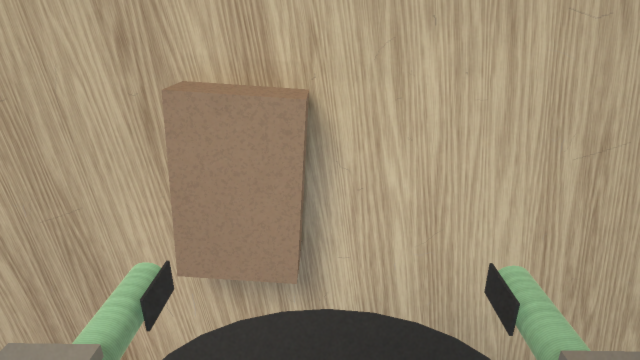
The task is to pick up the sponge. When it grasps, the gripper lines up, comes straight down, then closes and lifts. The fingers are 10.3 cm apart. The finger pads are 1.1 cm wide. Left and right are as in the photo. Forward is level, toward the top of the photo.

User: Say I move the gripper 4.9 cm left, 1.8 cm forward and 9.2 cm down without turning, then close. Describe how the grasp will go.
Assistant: It's held firmly, and lifts cleanly.

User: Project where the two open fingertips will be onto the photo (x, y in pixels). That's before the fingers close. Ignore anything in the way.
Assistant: [139, 141] and [333, 141]

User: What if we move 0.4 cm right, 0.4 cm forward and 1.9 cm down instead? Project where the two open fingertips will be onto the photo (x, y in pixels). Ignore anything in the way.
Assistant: [201, 235] and [480, 237]

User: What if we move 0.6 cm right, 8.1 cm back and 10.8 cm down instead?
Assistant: [259, 280] and [416, 281]

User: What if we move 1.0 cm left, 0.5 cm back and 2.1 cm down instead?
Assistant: [167, 254] and [436, 256]

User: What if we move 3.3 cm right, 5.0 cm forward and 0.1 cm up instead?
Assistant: [262, 129] and [636, 130]
